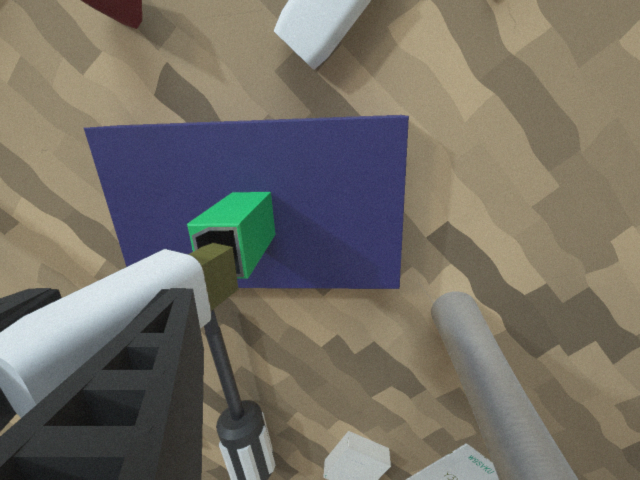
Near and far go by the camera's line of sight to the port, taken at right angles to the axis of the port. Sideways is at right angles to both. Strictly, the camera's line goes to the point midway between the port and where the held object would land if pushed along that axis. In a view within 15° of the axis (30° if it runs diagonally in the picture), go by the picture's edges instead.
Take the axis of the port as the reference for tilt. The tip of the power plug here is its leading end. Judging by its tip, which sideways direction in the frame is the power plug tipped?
Right

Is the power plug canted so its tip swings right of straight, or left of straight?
Right

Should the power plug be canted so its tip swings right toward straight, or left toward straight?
Left

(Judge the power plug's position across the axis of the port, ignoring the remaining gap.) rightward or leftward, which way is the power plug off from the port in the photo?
rightward

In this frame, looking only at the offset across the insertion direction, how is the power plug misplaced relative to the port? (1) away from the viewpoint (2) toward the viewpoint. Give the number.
1

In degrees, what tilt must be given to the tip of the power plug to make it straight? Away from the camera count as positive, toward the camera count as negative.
+15°
